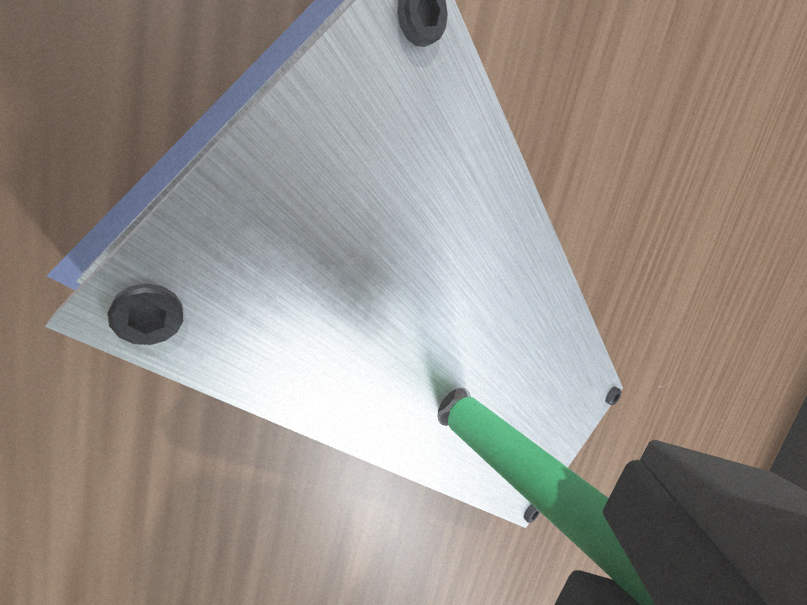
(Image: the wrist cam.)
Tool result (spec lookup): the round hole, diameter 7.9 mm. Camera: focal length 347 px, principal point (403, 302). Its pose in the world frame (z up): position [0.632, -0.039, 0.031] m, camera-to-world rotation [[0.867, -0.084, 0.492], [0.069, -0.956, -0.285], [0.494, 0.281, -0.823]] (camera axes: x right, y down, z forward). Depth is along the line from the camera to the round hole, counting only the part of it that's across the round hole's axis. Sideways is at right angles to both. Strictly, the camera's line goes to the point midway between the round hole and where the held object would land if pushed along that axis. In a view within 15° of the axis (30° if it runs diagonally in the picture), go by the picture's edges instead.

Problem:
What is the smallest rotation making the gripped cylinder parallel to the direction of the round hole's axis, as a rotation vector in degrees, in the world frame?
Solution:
[3, 2, 0]
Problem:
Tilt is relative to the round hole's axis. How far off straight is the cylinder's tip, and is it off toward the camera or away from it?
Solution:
3°, away from the camera
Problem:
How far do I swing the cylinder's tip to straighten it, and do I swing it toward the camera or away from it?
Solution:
3°, toward the camera
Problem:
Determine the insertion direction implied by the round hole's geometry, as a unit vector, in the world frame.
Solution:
[-0.06, 0.05, -1.00]
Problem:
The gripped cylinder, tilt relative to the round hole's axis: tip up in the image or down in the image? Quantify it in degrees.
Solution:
down, 1°
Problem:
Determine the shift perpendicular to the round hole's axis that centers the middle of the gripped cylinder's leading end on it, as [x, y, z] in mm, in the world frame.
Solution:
[-0.1, 0.0, 0.0]
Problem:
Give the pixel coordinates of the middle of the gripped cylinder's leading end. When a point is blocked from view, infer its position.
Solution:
(459, 410)
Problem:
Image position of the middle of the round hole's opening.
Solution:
(454, 406)
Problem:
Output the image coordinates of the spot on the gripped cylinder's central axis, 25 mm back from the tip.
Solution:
(574, 506)
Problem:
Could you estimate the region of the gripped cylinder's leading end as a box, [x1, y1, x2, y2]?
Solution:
[449, 399, 468, 421]
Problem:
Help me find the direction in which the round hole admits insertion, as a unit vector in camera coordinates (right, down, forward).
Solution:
[-0.54, -0.32, 0.78]
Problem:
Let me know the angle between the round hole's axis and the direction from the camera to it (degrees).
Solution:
55°
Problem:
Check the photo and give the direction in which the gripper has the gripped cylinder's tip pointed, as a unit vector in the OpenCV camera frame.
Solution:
[-0.51, -0.28, 0.81]
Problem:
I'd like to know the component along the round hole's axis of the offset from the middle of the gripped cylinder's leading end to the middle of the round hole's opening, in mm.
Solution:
1 mm
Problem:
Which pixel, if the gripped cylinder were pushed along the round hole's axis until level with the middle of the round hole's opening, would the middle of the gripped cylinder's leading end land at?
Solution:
(454, 406)
